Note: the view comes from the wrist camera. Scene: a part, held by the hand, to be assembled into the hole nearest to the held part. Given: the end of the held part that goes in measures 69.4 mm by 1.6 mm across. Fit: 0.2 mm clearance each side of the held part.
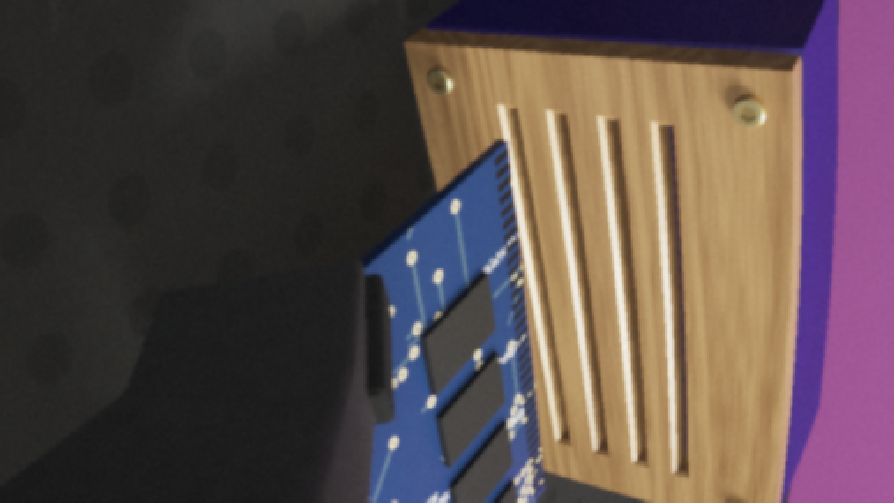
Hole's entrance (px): [540, 300]
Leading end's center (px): [526, 340]
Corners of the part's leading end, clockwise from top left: [499, 147], [509, 149], [544, 482], [536, 480]
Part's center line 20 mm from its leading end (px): [454, 425]
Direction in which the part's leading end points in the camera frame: [0.57, -0.35, 0.74]
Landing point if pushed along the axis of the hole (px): [554, 303]
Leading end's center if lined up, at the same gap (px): [512, 336]
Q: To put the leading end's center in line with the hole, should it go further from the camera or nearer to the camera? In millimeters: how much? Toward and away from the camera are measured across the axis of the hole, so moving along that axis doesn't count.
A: 1.3 mm further
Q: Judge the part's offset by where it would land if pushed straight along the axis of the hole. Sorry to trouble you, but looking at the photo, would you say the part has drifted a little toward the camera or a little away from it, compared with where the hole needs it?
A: toward
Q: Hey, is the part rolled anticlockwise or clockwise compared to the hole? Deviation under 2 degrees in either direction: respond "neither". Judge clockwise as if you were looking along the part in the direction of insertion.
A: neither
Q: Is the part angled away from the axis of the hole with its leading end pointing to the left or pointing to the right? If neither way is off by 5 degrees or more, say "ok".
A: ok
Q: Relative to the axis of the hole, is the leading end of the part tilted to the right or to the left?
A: Right
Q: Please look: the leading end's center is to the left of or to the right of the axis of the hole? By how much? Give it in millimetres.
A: 2.0 mm right
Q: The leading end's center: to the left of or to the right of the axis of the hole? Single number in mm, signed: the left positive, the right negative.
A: -2.0
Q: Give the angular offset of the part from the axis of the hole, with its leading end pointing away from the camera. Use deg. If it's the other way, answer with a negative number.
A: 3
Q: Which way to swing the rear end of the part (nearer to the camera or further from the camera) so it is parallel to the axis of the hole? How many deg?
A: 3 degrees further
